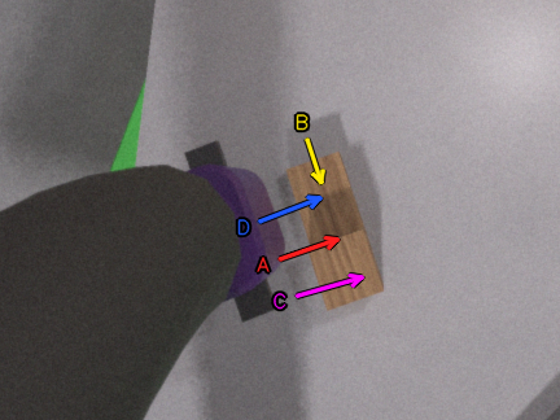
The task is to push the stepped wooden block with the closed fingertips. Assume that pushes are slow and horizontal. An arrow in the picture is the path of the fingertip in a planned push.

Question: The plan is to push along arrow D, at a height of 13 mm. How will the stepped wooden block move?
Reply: It slides, and turns clockwise by about 20° (seen from above).
